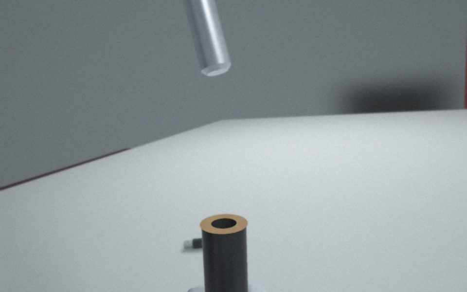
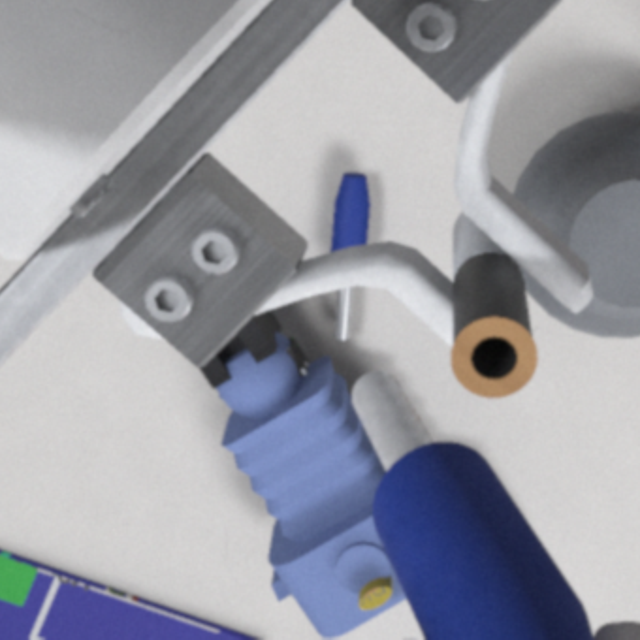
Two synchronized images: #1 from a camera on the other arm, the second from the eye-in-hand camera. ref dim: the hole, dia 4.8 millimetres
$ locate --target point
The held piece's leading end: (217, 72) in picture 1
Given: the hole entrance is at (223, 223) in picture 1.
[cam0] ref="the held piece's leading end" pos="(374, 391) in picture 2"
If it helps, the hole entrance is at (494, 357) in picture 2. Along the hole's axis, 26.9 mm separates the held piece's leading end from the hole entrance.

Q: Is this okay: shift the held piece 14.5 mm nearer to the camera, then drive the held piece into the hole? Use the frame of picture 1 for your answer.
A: No. That move goes the wrong way. Swing the held piece's rear end 12.5 degrees to the right and 10.8 degrees nearer to the camera, pivoting on its tip. Move the held piece 14.5 mm further from the camera. Then push it straight in.
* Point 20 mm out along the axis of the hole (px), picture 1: (219, 115)
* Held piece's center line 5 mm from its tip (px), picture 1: (207, 34)
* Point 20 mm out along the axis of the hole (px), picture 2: (501, 458)
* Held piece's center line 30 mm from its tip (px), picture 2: (491, 602)
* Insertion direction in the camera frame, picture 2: [-0.04, -0.23, 0.97]
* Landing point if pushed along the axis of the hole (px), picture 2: (389, 266)
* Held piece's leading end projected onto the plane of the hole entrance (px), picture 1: (225, 264)
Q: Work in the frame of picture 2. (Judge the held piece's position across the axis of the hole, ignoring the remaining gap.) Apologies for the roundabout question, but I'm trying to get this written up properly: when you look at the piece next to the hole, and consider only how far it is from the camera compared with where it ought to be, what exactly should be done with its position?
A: Move it farther from the camera
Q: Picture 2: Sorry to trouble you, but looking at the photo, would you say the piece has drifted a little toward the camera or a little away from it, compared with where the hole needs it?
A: toward
